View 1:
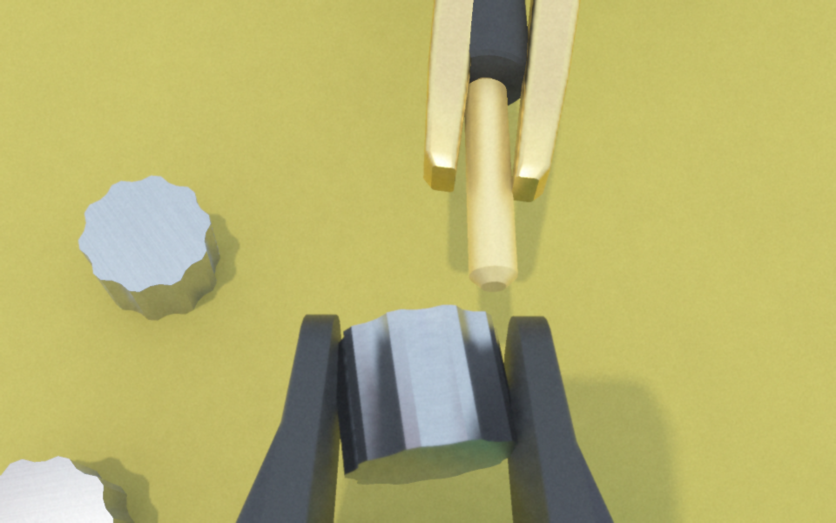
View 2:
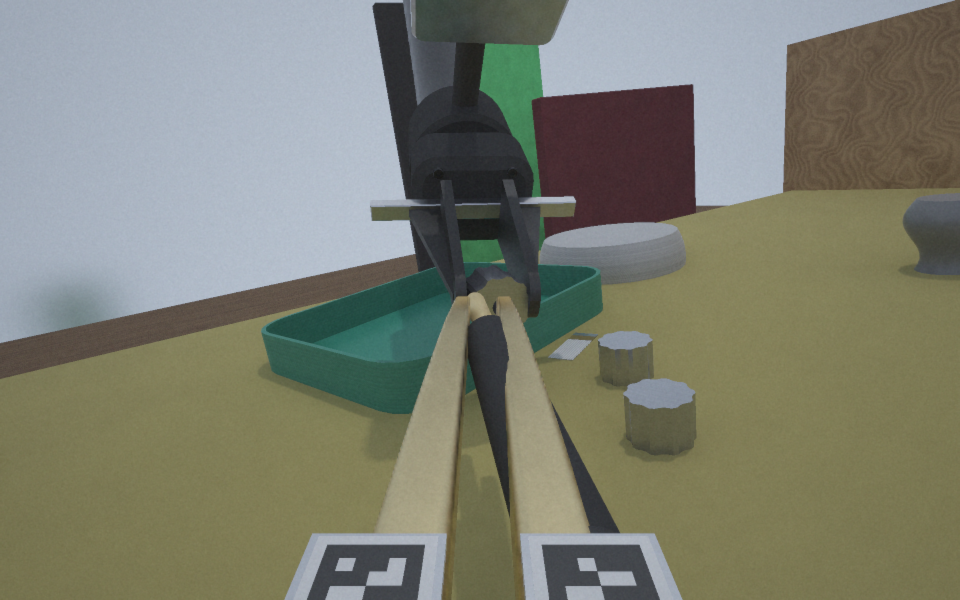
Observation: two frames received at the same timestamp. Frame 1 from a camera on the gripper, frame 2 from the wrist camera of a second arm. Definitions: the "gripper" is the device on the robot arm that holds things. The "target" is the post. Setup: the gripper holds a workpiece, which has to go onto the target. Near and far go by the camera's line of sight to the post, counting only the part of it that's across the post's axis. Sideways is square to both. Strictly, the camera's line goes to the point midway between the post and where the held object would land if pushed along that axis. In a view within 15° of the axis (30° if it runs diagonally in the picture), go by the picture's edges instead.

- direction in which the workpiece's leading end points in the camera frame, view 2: [0.29, 0.32, -0.90]
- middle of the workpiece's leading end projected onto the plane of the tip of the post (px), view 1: [414, 301]
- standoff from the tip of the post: 6 mm
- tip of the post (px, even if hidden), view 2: [474, 300]
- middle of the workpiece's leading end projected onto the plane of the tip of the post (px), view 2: [504, 312]
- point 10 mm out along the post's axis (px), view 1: [496, 356]
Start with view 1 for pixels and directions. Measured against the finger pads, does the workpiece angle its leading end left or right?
left
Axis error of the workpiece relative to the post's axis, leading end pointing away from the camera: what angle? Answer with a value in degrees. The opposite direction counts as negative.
0
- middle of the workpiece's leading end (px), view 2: [501, 307]
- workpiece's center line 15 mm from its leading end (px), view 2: [489, 295]
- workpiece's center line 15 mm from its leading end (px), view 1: [431, 446]
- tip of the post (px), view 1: [493, 286]
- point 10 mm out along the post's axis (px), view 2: [471, 291]
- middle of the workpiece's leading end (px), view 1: [414, 339]
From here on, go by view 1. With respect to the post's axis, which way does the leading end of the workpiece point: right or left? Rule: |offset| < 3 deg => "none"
left
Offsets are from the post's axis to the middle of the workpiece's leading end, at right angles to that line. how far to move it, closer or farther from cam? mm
closer, 4 mm
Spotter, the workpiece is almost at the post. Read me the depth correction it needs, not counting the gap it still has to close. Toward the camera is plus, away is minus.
+4 mm
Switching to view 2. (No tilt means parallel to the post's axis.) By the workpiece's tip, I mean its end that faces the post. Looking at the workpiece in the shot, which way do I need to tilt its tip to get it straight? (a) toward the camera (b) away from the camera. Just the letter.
a
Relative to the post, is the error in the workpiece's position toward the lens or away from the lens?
Away from the lens
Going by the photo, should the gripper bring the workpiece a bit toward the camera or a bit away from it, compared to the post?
A bit toward the camera, 9 mm.
